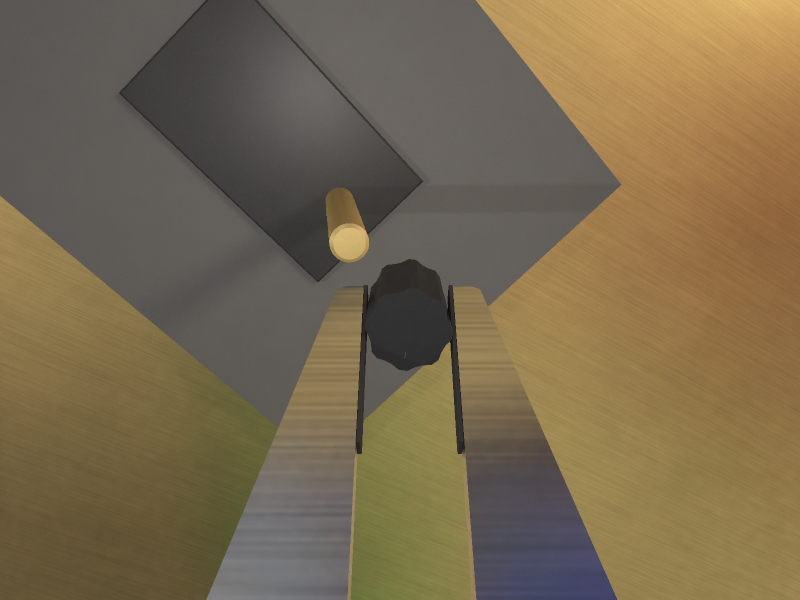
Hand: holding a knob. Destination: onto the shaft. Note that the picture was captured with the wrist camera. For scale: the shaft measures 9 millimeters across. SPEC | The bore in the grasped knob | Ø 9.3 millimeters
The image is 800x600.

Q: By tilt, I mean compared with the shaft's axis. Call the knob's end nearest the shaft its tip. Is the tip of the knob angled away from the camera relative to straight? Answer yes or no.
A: yes
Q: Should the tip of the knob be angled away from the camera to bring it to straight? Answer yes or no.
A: no
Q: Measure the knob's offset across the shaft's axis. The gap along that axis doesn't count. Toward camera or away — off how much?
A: 14.5 mm away from the camera.
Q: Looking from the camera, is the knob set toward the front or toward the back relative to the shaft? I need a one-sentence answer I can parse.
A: It is set toward the back.
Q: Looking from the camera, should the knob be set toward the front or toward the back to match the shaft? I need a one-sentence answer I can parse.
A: It should be set toward the front.
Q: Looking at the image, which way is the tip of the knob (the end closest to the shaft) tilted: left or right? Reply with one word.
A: right
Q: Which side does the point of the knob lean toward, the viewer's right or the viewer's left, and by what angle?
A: The viewer's right, 7°
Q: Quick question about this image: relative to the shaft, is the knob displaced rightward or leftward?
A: It's displaced rightward.
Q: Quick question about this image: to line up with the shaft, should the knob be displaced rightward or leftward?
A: It should be displaced leftward.
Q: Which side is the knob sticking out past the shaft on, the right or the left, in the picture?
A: right
